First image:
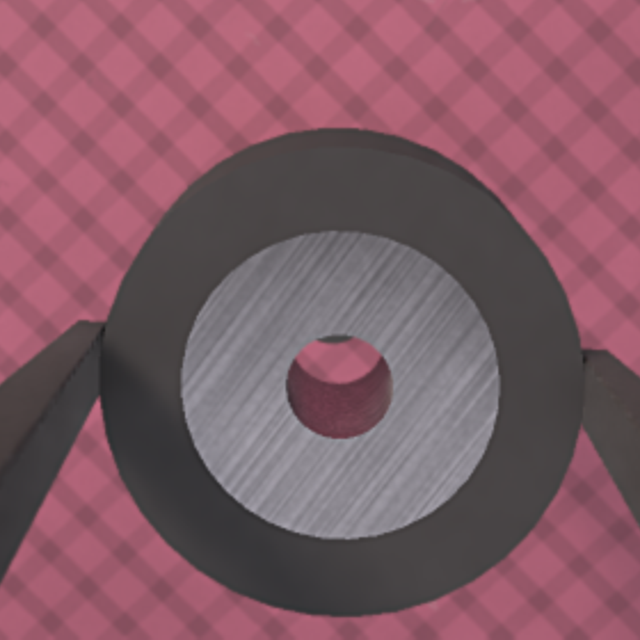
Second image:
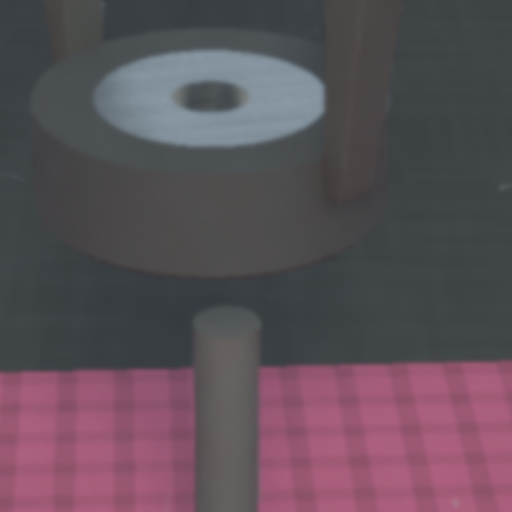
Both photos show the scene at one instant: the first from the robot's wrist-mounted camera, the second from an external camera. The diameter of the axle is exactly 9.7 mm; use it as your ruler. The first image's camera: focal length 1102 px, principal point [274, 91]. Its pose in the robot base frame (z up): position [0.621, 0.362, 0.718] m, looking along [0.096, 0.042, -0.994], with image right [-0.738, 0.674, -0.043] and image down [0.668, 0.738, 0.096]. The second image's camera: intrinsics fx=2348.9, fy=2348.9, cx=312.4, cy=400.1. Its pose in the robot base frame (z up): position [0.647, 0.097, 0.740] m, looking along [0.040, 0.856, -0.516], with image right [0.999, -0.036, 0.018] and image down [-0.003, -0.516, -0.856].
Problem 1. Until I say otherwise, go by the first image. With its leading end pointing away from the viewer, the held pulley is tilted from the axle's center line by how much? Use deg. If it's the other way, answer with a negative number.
0

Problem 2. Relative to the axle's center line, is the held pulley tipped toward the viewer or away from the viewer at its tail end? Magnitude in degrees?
0°

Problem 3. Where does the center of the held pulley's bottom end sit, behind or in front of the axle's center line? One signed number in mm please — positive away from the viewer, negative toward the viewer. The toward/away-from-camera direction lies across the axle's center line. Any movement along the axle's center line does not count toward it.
-3

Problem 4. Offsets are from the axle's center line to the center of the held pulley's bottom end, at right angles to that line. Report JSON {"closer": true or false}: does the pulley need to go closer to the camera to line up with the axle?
{"closer": false}
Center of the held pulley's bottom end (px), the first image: [337, 337]
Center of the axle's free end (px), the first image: [332, 308]
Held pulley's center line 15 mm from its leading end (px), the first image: [339, 384]
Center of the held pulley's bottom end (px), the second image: [211, 199]
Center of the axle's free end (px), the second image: [226, 322]
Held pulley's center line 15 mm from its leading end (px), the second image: [210, 100]
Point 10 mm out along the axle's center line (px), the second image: [226, 261]
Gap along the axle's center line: 21 mm
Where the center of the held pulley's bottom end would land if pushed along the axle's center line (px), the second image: [211, 328]
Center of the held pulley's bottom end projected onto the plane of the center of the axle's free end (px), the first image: [335, 288]

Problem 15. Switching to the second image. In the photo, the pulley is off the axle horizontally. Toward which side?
The left side

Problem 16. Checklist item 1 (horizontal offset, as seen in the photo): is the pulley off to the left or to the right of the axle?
Left
